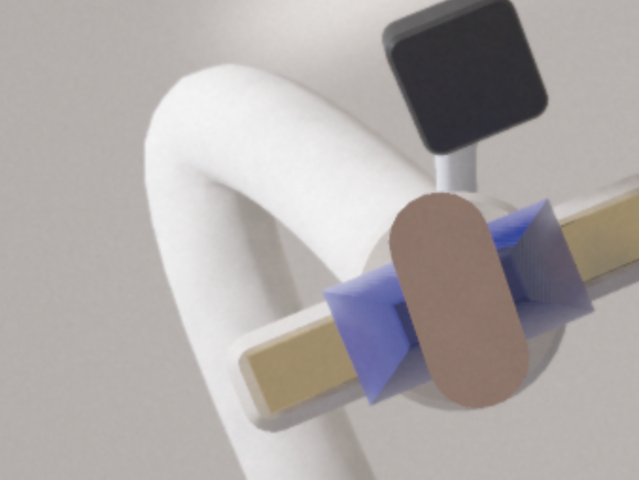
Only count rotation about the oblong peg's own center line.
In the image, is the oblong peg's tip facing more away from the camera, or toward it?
toward
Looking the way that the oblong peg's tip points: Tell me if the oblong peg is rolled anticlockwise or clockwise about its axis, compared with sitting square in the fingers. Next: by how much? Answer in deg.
4° anticlockwise
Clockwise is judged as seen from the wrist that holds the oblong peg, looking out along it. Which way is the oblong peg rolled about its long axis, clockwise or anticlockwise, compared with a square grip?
anticlockwise
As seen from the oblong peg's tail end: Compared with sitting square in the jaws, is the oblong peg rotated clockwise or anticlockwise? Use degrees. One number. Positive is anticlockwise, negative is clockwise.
4
